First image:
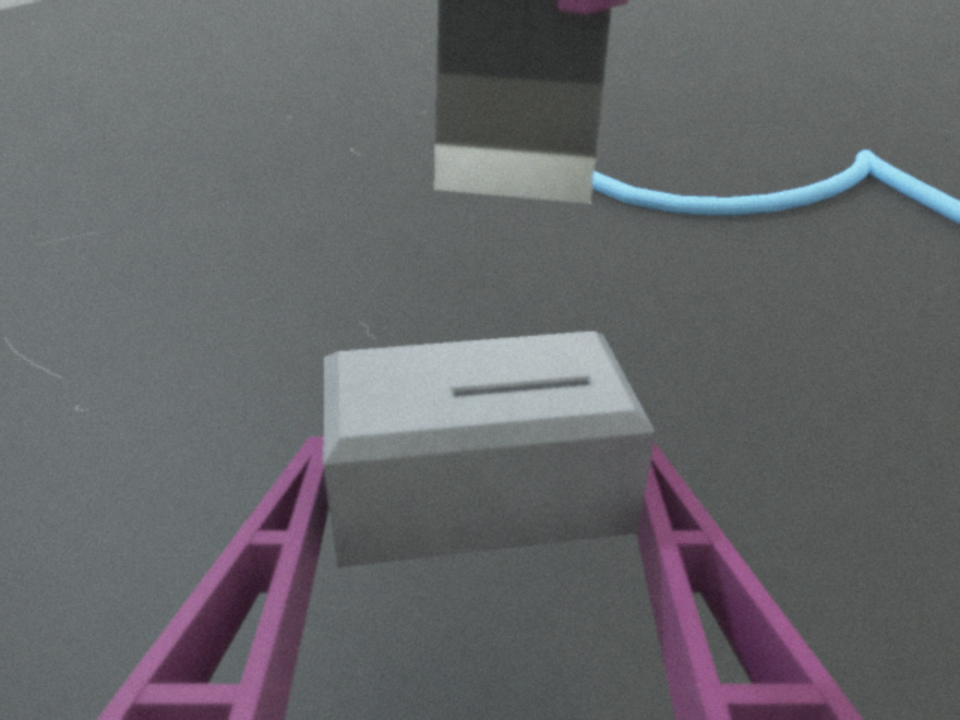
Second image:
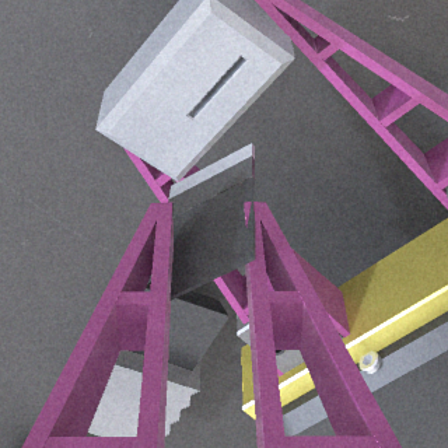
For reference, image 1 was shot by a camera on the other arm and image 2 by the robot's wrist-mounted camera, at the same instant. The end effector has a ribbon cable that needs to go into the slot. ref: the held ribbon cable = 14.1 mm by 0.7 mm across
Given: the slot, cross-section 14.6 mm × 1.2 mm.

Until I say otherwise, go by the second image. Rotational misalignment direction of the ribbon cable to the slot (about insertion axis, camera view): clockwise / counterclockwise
clockwise
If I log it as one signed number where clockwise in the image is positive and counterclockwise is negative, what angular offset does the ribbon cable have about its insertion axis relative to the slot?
19°
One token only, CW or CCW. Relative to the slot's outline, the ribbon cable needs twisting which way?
CCW
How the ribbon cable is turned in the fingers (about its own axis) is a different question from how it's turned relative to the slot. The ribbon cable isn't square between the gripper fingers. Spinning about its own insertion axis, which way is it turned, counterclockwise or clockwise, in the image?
counterclockwise
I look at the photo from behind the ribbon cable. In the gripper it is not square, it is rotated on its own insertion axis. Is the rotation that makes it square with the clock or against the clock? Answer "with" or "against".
with
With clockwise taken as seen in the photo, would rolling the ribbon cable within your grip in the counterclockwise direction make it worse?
Yes
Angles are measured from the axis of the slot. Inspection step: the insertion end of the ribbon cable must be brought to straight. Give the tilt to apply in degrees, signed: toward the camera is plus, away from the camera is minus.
7°
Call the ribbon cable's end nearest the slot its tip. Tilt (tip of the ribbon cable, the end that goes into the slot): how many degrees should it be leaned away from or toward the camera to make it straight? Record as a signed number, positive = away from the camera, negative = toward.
-7°
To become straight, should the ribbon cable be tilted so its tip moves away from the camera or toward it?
It should be tilted so its tip moves toward the camera.
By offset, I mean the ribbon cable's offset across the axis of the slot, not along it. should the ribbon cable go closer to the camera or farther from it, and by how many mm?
closer to the camera, 1.4 mm
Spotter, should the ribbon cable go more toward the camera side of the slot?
Yes
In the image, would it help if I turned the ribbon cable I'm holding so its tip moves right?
No
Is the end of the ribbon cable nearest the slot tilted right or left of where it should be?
right
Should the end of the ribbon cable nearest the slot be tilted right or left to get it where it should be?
left
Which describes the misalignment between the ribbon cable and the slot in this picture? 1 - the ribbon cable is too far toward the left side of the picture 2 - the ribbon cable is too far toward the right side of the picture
1
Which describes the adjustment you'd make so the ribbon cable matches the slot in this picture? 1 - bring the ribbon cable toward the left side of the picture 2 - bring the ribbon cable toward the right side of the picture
2
